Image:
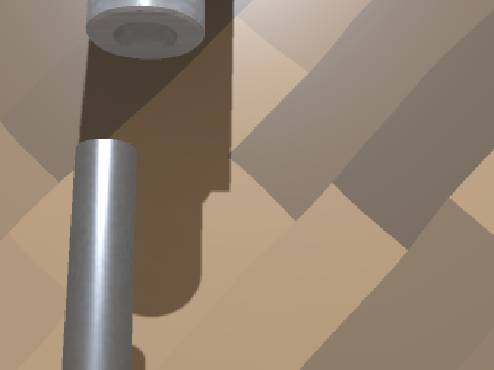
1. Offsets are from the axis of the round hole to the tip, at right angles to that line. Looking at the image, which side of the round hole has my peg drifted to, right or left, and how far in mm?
Left, 4.1 mm
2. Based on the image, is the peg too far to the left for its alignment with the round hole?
Yes
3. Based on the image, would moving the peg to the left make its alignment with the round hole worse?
Yes
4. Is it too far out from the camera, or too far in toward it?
Too far out from the camera, 2.3 mm.
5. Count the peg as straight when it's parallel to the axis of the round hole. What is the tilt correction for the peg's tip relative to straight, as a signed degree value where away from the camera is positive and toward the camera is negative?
-6°
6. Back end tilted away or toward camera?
toward
